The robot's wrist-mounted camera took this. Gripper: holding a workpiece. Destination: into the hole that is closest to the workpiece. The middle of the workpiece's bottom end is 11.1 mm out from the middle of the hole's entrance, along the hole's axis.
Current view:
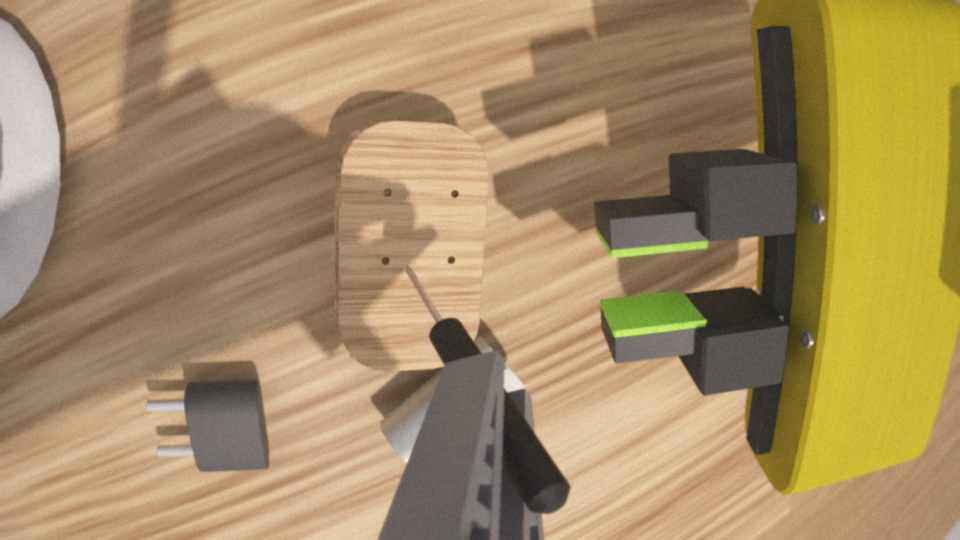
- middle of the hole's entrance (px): (385, 260)
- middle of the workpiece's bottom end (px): (406, 265)
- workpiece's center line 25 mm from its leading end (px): (436, 316)
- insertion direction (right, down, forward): [-0.31, -0.23, 0.92]
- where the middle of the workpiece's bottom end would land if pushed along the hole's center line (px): (399, 256)
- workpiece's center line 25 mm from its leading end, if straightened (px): (425, 288)
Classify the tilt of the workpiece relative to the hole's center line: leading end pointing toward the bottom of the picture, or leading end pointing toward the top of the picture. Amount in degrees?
18° up
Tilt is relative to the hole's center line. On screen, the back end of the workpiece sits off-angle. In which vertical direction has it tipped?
Down
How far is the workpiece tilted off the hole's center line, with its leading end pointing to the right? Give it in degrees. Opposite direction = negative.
-7
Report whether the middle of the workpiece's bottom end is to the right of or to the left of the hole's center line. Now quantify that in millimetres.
4.3 mm right
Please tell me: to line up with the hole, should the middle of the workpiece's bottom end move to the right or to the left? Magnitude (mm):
4.3 mm left
